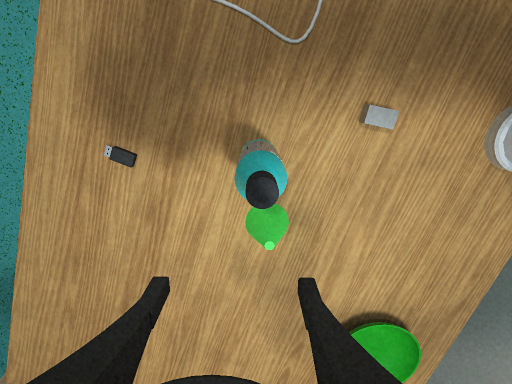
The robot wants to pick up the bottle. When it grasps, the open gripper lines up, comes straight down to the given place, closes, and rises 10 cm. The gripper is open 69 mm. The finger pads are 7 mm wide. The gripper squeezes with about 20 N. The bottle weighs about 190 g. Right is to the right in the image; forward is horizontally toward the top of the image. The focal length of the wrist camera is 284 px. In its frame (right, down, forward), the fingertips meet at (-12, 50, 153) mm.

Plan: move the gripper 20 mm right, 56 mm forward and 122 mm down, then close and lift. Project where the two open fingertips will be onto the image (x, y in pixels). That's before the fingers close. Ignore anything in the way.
(225, 147) and (302, 148)

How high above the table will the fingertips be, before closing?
126 mm

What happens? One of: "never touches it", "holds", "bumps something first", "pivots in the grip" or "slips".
never touches it

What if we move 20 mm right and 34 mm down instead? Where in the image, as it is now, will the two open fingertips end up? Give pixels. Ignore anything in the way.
(215, 252) and (321, 253)

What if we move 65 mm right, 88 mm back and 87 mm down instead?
(275, 308) and (349, 308)
